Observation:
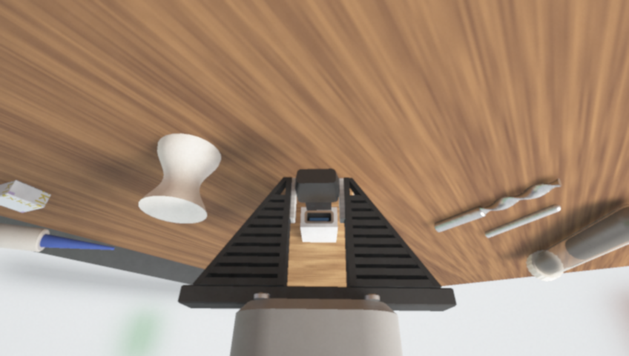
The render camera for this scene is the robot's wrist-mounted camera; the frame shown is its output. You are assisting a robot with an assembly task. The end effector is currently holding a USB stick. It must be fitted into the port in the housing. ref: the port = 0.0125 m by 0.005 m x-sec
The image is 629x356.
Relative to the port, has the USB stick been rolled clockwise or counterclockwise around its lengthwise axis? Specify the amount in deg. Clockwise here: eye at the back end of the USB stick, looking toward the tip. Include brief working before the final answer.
Across its tip, its midline runs from (306, 206) to (331, 206)
Matched to the port, that would run from (306, 206) to (331, 206)
So it's rolled about 0°
Final answer: 0 degrees

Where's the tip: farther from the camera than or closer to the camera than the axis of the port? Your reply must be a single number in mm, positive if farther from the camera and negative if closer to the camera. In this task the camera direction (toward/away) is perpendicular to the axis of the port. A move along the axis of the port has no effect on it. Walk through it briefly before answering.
Tip at (319, 206), port at (319, 217)
Gap along the axis ≈ 9.4 mm
Pushed straight in, it lands at (319, 214)
Its miss has a component of 2.5 px farther from the camera
Scale that way ≈ 1.81 px/mm
Offset = 2.5 / 1.81 = 1.4 mm
Final answer: 1.4

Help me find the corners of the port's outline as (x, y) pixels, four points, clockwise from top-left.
(306, 212), (331, 212), (331, 221), (306, 221)

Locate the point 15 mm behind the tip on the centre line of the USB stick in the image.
(317, 192)

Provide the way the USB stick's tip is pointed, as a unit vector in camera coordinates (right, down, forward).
[0.05, 0.49, 0.87]
